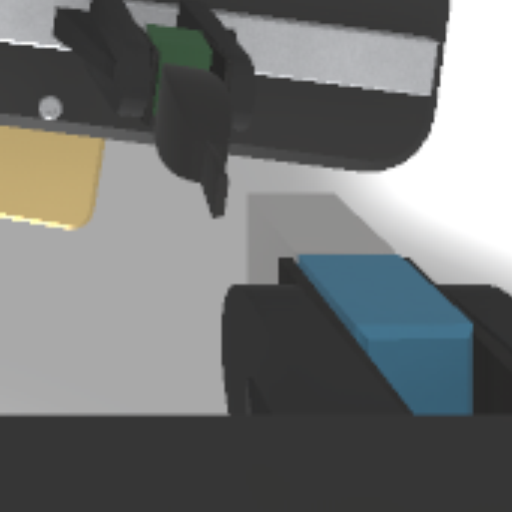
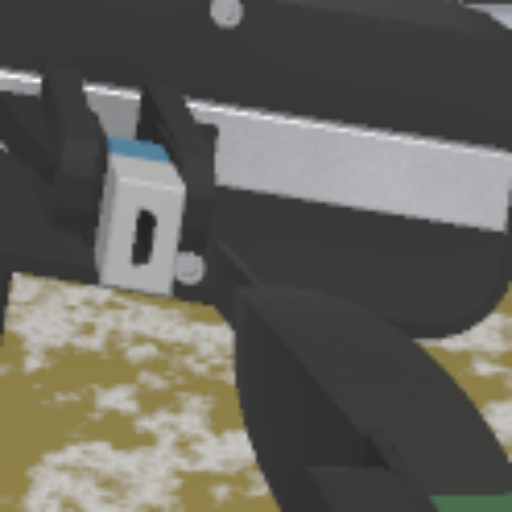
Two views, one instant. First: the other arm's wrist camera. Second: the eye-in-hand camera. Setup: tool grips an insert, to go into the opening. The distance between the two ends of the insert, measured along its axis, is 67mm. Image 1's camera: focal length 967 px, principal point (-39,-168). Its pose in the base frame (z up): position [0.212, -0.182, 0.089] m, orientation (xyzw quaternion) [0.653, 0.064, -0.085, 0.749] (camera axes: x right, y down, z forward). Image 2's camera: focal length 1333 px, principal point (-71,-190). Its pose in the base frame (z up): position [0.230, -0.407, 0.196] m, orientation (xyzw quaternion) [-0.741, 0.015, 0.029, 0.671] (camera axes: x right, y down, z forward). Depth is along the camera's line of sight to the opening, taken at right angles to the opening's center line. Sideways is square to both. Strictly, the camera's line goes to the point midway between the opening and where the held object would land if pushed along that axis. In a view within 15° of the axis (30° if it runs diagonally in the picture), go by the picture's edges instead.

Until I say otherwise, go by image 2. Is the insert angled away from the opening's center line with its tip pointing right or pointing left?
Left
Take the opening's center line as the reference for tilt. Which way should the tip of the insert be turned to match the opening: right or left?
Right
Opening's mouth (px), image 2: (144,237)
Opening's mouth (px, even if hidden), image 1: (288,259)
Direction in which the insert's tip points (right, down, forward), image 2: [-0.07, 0.00, 1.00]
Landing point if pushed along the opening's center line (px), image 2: (175,188)
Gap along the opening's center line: 30.6 mm
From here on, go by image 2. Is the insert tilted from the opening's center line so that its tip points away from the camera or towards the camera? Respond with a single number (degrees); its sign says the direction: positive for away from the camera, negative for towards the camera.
-5
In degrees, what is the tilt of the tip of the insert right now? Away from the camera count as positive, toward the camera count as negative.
-5°
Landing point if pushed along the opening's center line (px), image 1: (317,326)
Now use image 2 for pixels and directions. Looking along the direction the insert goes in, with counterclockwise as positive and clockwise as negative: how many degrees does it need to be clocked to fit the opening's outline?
-7°
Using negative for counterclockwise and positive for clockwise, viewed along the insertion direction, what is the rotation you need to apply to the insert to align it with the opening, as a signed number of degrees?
+7°
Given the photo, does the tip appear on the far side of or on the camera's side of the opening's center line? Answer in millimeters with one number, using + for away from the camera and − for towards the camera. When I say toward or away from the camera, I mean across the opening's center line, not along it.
-3.6
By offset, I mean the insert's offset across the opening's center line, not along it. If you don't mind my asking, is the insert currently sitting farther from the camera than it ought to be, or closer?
closer
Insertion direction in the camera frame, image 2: [0.05, 0.04, 1.00]
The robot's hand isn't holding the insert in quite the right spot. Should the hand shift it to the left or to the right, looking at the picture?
It should shift it to the left.
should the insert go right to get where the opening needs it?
no
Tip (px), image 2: (219,272)
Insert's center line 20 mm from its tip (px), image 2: (298,365)
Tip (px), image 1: (221,197)
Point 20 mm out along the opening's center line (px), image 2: (166,295)
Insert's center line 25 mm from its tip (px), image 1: (195,130)
